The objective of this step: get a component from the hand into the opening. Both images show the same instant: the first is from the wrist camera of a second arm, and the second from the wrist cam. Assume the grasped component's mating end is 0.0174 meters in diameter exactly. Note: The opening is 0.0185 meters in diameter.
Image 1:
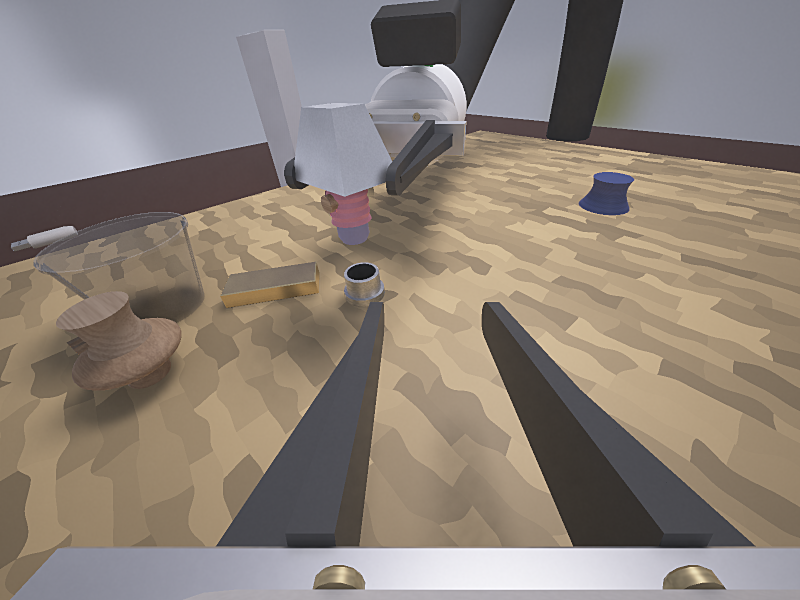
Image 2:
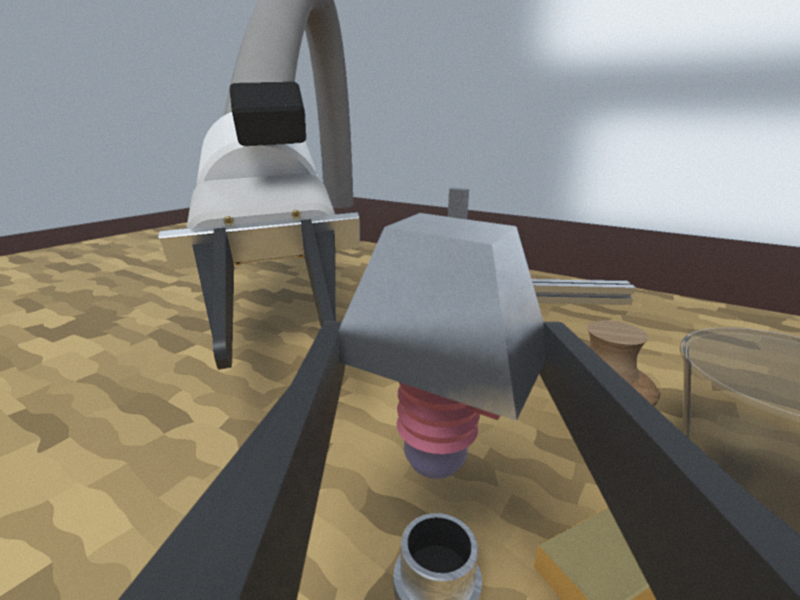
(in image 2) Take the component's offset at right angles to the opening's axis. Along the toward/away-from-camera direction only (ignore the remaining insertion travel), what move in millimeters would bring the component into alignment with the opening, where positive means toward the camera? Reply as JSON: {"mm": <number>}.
{"mm": 4.6}
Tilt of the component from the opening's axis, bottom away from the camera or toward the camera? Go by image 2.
away
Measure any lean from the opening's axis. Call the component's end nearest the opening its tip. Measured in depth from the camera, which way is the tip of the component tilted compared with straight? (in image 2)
Away from the camera
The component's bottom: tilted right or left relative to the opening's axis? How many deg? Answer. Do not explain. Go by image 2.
left, 1 degree
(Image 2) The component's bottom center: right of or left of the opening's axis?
left
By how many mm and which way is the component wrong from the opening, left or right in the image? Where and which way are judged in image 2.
2.6 mm left
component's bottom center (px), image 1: (354, 239)
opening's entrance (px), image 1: (361, 271)
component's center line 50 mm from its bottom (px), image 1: (338, 144)
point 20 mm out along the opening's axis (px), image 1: (356, 243)
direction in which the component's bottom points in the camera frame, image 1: [0.06, 0.82, 0.58]
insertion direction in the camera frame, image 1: [0.05, 0.80, 0.60]
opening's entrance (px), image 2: (439, 543)
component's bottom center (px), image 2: (434, 459)
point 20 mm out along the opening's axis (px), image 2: (442, 489)
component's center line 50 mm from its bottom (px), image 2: (446, 293)
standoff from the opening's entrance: 25.9 mm
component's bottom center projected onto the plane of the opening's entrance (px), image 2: (431, 528)
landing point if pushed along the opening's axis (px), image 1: (361, 276)
